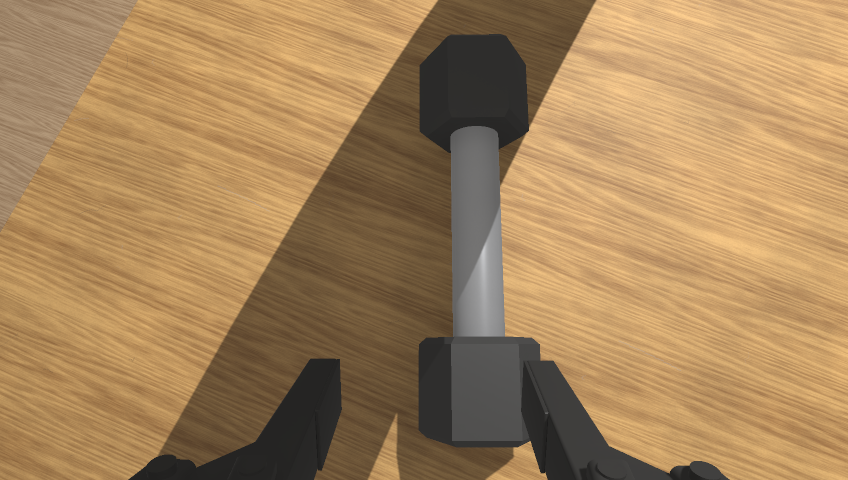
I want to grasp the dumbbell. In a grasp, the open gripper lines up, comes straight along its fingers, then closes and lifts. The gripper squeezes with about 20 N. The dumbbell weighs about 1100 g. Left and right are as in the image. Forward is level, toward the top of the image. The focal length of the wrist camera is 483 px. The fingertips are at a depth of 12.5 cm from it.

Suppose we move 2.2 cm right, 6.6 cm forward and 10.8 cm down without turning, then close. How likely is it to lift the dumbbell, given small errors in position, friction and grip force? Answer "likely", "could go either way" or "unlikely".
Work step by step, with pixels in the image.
Open fingertips: (427, 232) and (520, 232)
Their height above the table: 1.4 cm
Way in: clear.
The fingers overlap it by 2.7 cm from their tips.
Width at the pads: 2.3 cm
Once gripped, the pads press on it head-on.
Weight: about 1100 g
Center of mass: (476, 232)
The pads can hold that.
Answer: likely

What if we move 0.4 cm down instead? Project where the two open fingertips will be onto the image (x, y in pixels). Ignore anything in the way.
(343, 383) and (519, 385)

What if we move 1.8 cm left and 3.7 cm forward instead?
(280, 245) and (450, 246)
